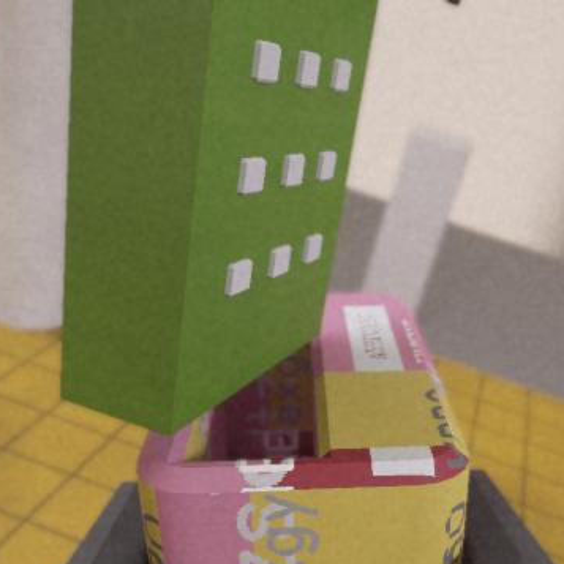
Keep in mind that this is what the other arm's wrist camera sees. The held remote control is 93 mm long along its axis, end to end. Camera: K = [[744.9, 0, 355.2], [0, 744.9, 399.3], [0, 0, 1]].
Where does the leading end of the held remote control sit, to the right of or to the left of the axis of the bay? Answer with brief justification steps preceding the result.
Tip at (213, 361), bay at (258, 373)
Gap along the axis ≈ 4.9 mm
Pushed straight in, it lands at (215, 391)
Its miss has a component of 44.2 px to the left
Scale that way ≈ 6.63 px/mm
Offset = 44.2 / 6.63 = 6.7 mm
So: Left
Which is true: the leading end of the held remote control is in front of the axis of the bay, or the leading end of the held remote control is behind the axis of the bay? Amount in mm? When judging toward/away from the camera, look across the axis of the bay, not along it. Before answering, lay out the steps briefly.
Tip at (213, 361), bay at (258, 373)
Gap along the axis ≈ 4.9 mm
Pushed straight in, it lands at (215, 391)
Its miss has a component of 15.4 px toward the viewer
Scale that way ≈ 2.74 px/mm
Offset = 15.4 / 2.74 = 5.6 mm
So: 5.6 mm in front
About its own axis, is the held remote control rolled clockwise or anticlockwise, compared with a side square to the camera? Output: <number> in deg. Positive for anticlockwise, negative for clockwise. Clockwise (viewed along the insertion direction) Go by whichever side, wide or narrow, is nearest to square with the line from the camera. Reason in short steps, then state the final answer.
Across its tip, its midline runs from (167, 347) to (259, 376)
Square to the camera, that would run from (159, 355) to (265, 368)
So it's rolled about 26° clockwise
So: -26
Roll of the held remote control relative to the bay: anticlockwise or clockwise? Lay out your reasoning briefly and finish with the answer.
Across its tip, its midline runs from (167, 347) to (259, 376)
Matched to the bay, that would run from (160, 354) to (265, 369)
So it's rolled about 23° clockwise
So: Clockwise
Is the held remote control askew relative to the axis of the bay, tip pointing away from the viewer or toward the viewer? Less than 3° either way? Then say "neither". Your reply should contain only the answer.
neither
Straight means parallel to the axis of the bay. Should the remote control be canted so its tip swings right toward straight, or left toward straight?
Right
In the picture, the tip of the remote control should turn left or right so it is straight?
right
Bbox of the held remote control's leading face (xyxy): [59, 311, 319, 438]
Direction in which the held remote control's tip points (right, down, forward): [-0.19, 0.90, 0.40]
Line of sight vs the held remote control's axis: 68°
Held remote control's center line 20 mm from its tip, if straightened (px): (201, 224)
